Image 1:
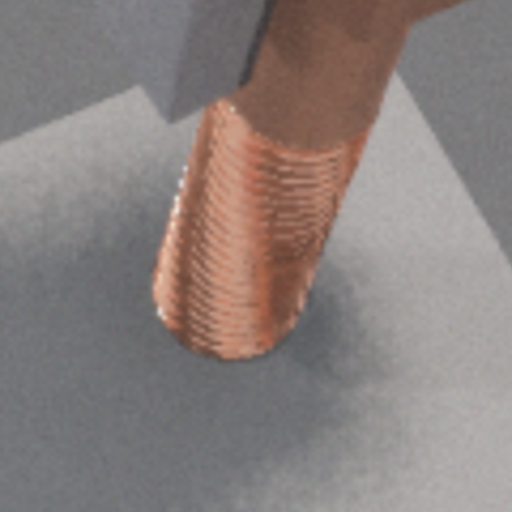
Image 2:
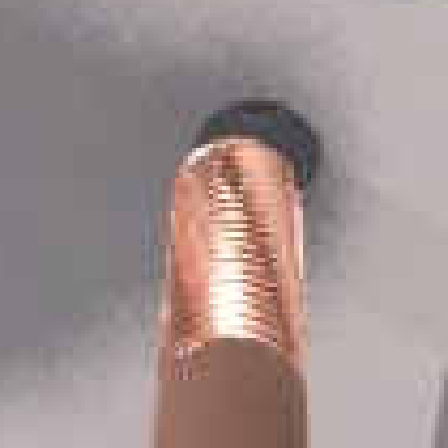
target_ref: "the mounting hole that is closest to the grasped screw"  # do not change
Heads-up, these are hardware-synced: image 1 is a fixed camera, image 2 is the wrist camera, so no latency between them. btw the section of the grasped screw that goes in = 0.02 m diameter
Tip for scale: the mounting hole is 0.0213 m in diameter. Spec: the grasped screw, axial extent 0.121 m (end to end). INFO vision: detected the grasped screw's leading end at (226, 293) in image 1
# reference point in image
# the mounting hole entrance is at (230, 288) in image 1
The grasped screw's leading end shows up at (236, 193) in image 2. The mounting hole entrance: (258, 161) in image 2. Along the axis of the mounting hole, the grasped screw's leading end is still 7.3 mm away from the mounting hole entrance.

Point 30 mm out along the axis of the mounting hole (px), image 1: (263, 194)
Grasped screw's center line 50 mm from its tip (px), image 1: (284, 127)
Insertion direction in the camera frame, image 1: [-0.13, 0.45, 0.88]
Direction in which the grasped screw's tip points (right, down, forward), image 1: [-0.13, 0.45, 0.88]
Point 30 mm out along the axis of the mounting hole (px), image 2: (258, 243)
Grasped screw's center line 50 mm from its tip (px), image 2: (233, 347)
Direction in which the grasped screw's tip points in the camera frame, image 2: [-0.06, -0.54, 0.84]
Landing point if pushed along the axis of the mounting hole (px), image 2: (237, 174)
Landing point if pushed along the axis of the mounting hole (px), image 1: (218, 314)
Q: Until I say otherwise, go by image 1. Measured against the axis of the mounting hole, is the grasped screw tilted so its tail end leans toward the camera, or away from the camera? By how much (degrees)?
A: 0°
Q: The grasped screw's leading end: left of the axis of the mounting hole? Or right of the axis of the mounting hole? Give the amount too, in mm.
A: 0 mm
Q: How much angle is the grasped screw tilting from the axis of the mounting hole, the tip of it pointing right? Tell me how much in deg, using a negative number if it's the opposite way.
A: 0
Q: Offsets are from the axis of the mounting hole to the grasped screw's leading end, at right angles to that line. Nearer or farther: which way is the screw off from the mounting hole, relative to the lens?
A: Nearer
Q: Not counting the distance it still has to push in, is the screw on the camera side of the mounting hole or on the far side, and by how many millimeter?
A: On the camera side, 4 mm.
